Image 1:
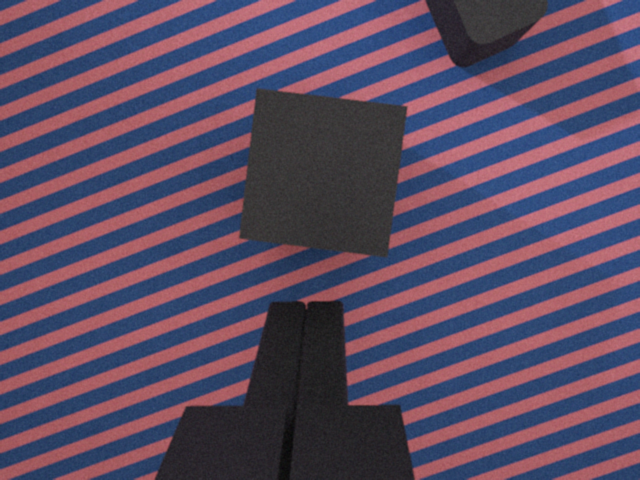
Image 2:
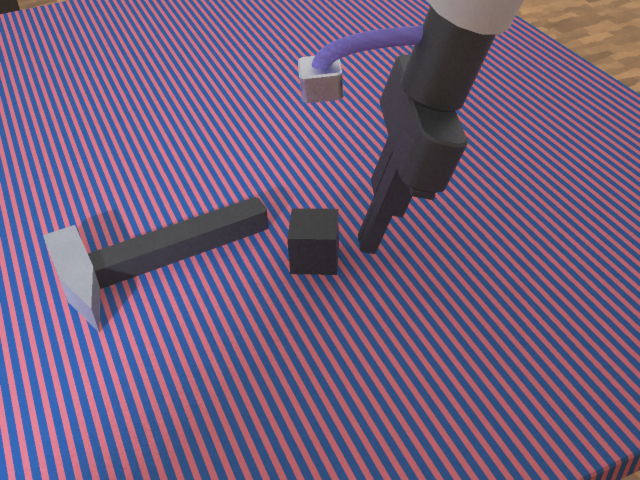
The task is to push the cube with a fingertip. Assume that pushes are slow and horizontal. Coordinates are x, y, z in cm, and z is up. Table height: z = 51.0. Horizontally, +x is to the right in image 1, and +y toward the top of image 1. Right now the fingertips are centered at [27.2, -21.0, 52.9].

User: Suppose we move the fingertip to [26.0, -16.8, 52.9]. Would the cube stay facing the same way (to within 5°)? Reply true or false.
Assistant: false
